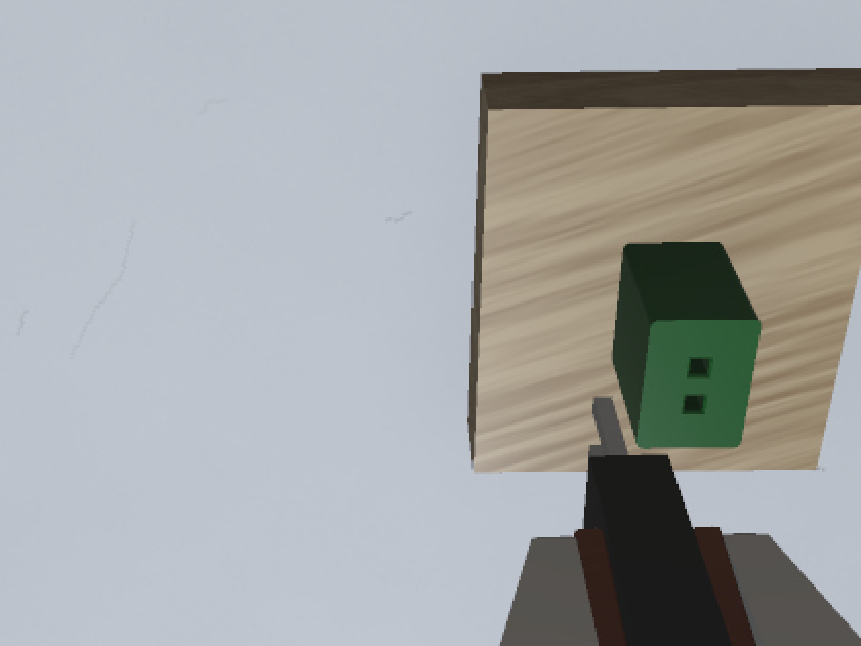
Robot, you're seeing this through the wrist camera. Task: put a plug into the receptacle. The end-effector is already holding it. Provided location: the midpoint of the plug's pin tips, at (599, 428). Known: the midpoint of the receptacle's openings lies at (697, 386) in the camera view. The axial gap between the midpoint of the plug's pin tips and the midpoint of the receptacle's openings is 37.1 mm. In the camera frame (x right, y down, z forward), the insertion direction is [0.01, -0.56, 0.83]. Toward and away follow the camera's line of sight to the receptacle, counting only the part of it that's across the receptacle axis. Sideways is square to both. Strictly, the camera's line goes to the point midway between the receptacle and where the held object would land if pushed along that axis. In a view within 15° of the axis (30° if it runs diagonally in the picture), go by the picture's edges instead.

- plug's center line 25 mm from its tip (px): (654, 629)
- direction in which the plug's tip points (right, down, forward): [-0.01, -0.57, 0.82]
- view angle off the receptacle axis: 34.6°
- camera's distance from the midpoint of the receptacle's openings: 16.3 cm
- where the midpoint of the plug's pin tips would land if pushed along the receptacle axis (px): (551, 239)
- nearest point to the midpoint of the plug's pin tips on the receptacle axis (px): (776, 595)
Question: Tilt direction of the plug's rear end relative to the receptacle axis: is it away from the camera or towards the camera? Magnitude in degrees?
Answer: away, 1.3°
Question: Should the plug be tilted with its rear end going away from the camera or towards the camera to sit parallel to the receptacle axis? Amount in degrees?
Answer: towards, 1.3°
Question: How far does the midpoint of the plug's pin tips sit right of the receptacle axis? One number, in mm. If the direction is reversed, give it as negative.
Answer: -10.3
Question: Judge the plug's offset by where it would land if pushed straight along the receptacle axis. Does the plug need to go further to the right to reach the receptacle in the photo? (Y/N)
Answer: Y
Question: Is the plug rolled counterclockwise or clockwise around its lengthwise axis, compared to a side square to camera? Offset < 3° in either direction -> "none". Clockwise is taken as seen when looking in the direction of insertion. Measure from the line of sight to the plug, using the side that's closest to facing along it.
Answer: clockwise
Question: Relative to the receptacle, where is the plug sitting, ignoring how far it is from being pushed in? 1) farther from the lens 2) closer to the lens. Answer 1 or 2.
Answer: 2
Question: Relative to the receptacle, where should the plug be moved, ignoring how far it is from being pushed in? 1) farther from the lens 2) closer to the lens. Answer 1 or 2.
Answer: 1
